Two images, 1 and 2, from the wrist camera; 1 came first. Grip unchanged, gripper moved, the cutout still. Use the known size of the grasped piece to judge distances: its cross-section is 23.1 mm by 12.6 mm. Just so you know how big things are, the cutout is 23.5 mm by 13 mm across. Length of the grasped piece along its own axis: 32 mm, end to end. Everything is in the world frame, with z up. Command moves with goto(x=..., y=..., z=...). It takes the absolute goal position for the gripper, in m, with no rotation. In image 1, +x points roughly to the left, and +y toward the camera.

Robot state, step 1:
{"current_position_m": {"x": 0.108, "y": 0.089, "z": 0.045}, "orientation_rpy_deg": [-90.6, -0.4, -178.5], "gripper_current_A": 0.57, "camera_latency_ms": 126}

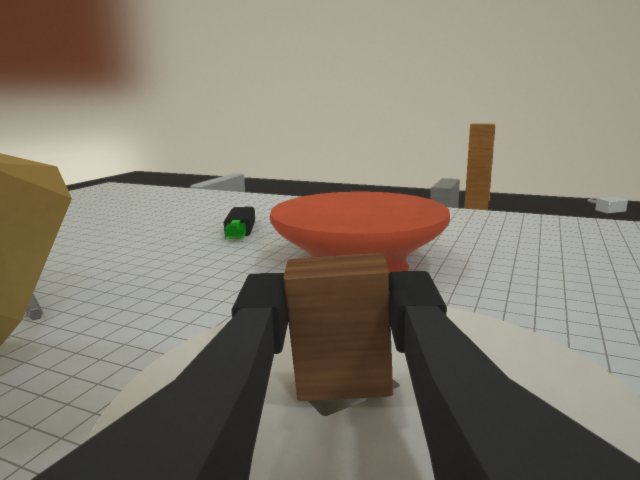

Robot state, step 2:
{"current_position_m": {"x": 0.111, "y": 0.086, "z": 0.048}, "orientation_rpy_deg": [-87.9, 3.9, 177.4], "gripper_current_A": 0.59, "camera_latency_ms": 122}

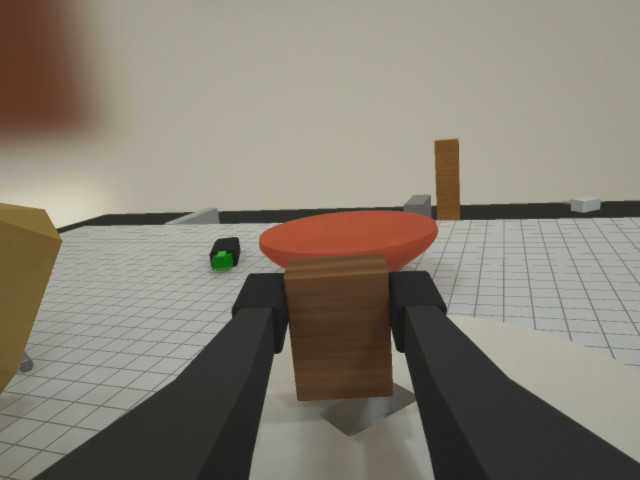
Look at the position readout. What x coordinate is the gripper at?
0.111 m
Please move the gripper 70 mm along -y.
goto(x=0.111, y=0.016, z=0.048)
